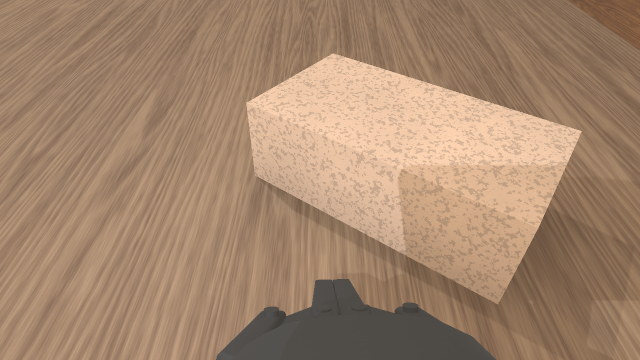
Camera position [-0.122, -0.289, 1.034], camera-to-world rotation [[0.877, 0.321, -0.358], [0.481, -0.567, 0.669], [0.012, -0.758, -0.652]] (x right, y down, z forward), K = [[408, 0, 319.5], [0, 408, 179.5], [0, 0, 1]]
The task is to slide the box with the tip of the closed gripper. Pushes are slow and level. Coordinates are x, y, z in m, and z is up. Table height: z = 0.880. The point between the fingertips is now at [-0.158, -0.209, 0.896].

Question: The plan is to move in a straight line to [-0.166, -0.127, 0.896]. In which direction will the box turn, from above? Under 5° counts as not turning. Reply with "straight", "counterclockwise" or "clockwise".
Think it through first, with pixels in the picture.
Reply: The push goes from [332, 304] to [391, 177].
In the picture, it goes mostly up.
The center of mass is at [400, 155]. Projected to the push's height, it's at [398, 167].
The push's line passes through the center of mass.
Pushing up, through the center of mass, slides it with almost no turn.
Answer: straight

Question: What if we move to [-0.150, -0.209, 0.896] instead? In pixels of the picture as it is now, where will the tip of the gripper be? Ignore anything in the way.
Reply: [352, 314]
